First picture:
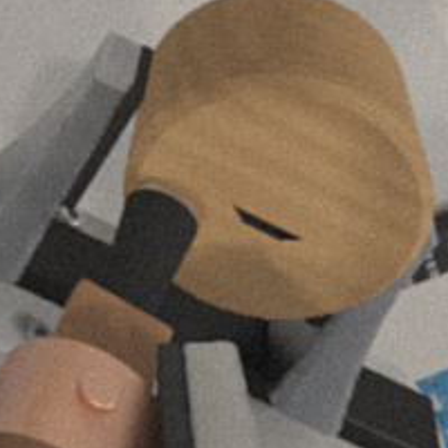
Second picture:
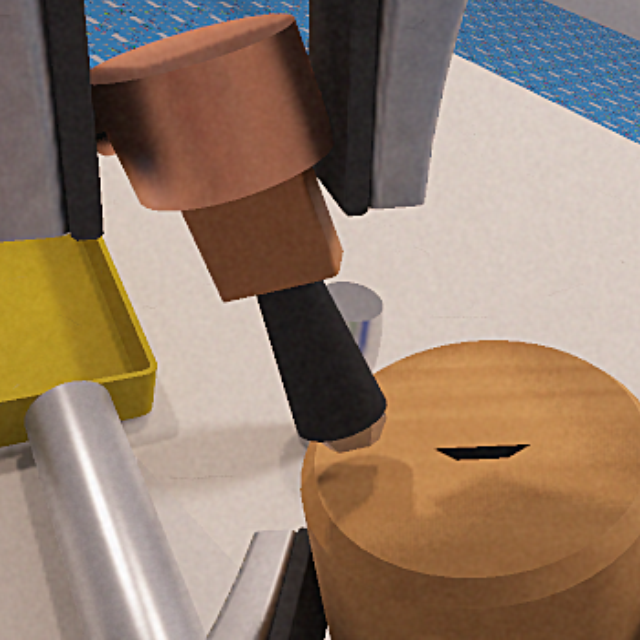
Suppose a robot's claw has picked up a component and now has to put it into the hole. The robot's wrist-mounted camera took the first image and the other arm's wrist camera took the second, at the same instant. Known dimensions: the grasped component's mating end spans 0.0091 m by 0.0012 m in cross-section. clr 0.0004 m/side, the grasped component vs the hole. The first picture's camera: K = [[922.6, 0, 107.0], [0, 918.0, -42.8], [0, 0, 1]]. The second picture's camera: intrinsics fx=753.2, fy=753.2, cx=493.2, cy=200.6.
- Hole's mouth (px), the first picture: [265, 227]
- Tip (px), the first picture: [170, 193]
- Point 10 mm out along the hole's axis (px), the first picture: [265, 278]
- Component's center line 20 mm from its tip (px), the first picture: [129, 293]
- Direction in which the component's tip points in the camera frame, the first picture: [0.31, -0.37, 0.87]
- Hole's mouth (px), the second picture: [482, 452]
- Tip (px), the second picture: [355, 447]
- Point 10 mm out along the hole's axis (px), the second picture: [477, 383]
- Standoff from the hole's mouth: 2.0 mm
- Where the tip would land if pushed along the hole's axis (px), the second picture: [357, 460]
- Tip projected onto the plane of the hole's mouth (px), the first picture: [171, 184]
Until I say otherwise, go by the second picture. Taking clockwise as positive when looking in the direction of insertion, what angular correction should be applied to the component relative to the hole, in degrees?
4°
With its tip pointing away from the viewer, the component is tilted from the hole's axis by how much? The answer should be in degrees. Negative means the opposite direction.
1
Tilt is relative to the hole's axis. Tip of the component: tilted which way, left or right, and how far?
10° to the right
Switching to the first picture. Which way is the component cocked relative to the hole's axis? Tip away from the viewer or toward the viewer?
Away
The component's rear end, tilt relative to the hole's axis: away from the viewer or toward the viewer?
Toward
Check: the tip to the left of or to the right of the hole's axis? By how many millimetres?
Left, 13.3 mm
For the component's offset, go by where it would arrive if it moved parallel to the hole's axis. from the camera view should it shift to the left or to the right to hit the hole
to the right
